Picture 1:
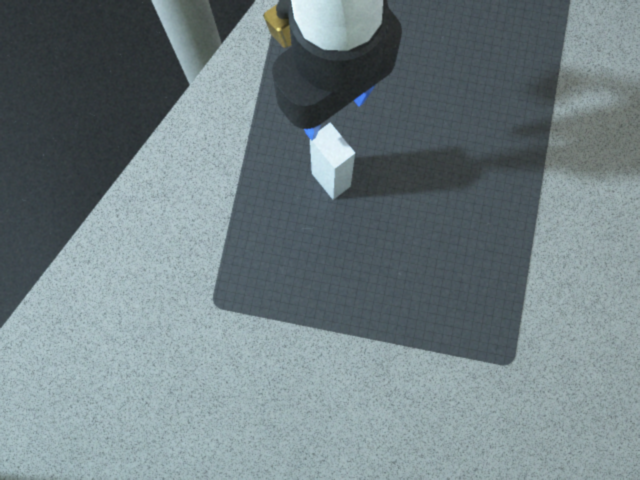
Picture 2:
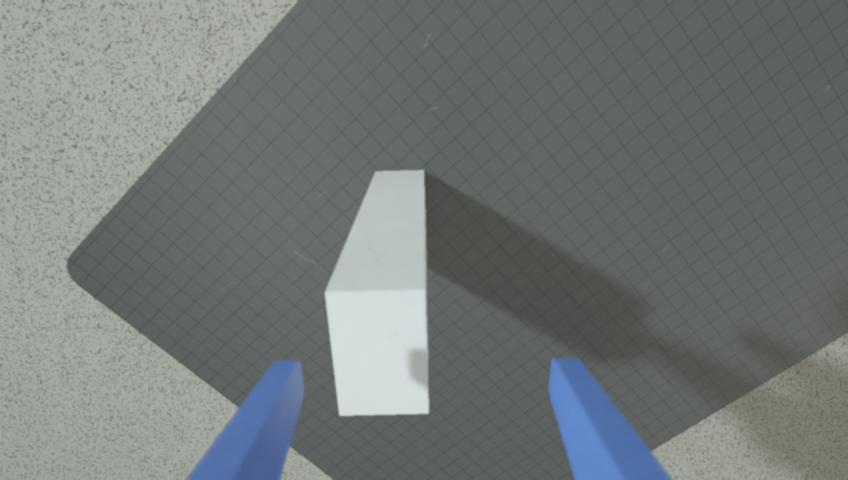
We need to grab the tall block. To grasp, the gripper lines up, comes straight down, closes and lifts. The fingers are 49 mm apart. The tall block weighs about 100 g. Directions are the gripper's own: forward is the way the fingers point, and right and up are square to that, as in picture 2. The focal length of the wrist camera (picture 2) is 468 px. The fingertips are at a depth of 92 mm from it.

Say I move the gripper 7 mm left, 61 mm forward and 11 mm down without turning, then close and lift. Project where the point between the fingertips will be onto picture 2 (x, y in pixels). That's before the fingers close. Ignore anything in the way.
[403, 284]

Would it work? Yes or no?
Yes

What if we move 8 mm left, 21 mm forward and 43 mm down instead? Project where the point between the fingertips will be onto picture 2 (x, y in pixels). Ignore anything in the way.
[396, 454]

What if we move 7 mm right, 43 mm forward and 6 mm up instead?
[451, 259]

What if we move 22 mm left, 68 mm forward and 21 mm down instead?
[363, 301]

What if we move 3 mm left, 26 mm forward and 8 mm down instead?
[412, 338]

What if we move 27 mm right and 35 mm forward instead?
[525, 291]

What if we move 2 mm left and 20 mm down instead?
[419, 453]

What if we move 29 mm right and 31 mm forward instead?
[536, 297]
